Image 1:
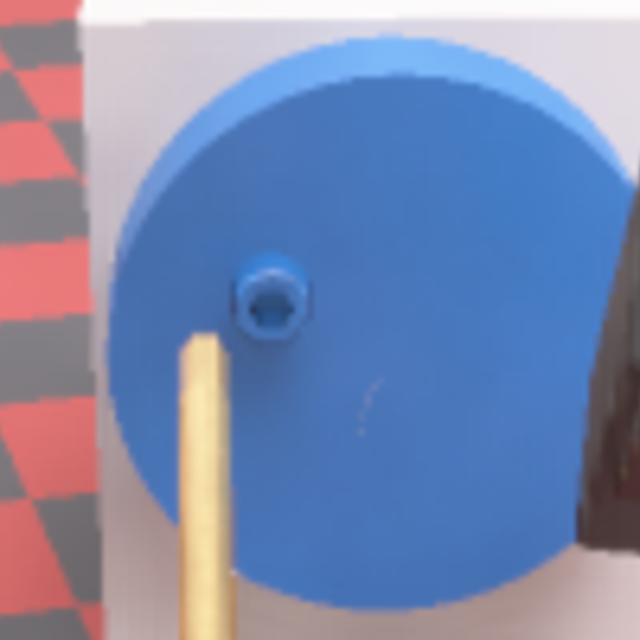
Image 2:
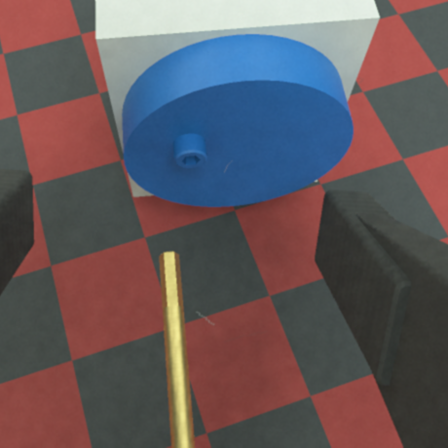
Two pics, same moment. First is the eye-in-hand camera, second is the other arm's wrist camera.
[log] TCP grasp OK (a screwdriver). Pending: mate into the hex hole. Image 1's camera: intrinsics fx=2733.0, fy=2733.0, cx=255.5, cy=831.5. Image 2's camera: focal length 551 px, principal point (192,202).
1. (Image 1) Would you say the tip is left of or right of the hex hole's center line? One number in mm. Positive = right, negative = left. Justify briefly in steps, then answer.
Tip at (204,354), hex hole at (271,309)
Gap along the axis ≈ 22.4 mm
Pushed straight in, it lands at (202,252)
Its miss has a component of 66.5 px left
Scale that way ≈ 11.81 px/mm
Offset = 66.5 / 11.81 = 5.6 mm
=> -5.6
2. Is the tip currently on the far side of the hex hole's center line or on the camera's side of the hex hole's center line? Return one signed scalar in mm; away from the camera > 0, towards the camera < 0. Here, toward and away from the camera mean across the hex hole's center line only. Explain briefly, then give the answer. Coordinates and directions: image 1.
Image 1: tip at (204,354), hex hole at (271,309)
Image 2: tip at (168,254), hex hole at (190,160)
Let g be the gap along the axis, d the offset away from image 1's camera, and s the offset to the right in image 1
s ≈ -5.6 mm
In image 1 it looks 3.0 mm out along the axis: 0.36 g + 0.93 d + 0.03 s = 3.0
In image 2 it looks 16.3 mm out along the axis: 0.85 g + 0.52 d = 16.3
Solving: g = 22.4 mm, d = -5.3 mm
=> -5.3
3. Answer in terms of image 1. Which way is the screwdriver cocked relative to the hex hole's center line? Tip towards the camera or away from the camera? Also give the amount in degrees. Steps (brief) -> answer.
Tip at (204,354)
30 mm back along its center line: (206,523)
If it were straight, that would be at (206,523)
The difference has a component of 0.0 px away from the camera
At about 13.36 px/mm, that's 0.0 / 13.36 = 0.0 mm
Its tail end leans asin(0.0 / 30) = 0° that way
=> 0 degrees
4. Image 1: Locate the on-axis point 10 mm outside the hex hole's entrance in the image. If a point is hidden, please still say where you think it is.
(274,354)
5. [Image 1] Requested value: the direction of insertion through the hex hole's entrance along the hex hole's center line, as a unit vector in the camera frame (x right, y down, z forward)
[-0.02, -0.53, 0.85]
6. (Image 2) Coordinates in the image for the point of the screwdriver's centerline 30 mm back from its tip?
(182,434)
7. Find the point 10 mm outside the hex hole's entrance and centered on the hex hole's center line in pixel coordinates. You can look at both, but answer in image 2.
(195,203)
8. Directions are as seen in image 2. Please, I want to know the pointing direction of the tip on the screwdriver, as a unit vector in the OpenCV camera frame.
[-0.09, -0.89, 0.46]
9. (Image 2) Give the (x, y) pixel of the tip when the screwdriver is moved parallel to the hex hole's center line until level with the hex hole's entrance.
(161,149)
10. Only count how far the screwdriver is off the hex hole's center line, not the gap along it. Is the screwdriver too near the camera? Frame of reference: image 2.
Yes
